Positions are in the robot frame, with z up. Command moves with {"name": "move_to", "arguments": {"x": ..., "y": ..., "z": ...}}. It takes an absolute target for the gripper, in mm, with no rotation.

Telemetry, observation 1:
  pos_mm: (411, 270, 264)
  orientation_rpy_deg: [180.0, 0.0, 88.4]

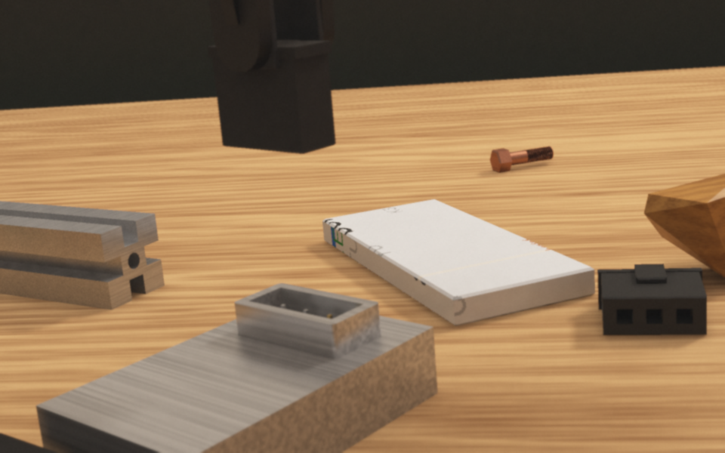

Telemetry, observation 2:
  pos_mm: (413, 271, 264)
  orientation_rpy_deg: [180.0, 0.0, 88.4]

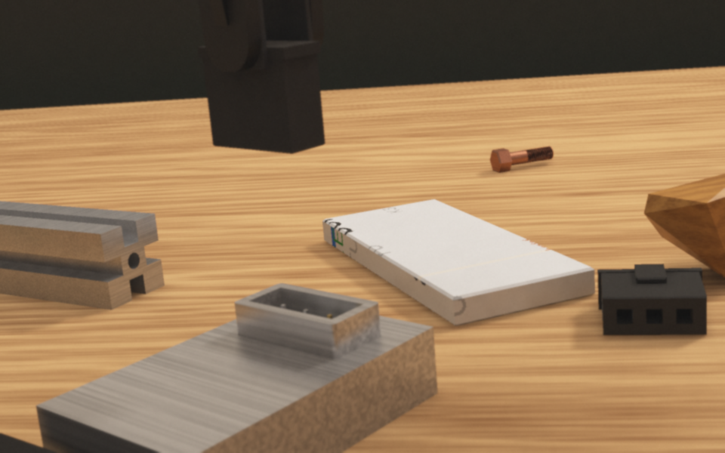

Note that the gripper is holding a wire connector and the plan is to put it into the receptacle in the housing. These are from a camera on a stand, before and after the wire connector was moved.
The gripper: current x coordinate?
413 mm

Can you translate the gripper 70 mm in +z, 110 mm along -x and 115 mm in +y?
{"name": "move_to", "arguments": {"x": 303, "y": 386, "z": 334}}
